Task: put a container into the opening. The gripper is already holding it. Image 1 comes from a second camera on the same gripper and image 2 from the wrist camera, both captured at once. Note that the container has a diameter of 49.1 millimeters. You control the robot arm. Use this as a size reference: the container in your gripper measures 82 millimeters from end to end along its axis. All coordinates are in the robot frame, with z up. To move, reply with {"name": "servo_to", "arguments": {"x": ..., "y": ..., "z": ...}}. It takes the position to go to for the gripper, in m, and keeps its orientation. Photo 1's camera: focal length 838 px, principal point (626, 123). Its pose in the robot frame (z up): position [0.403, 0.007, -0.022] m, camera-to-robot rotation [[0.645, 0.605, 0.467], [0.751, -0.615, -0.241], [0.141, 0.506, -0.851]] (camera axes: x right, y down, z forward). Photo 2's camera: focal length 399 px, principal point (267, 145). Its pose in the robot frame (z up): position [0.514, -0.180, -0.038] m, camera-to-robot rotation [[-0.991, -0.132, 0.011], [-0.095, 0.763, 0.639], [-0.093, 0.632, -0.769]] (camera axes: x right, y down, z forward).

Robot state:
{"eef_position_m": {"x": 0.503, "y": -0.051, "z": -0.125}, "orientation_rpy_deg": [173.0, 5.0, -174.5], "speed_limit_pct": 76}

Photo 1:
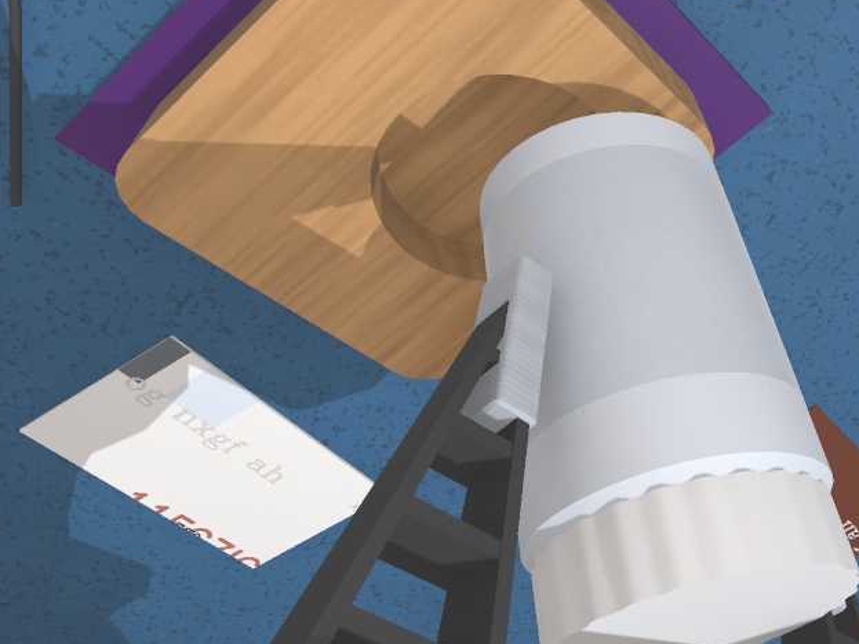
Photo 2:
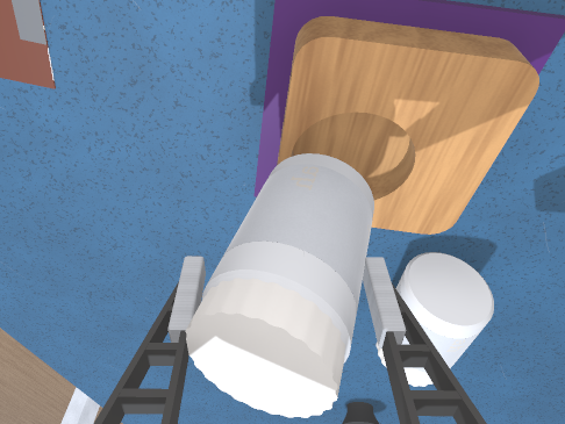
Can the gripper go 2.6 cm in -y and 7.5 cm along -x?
{"name": "servo_to", "arguments": {"x": 0.428, "y": -0.077, "z": -0.125}}
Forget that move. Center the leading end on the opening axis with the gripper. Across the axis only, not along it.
{"name": "servo_to", "arguments": {"x": 0.492, "y": -0.068, "z": -0.125}}
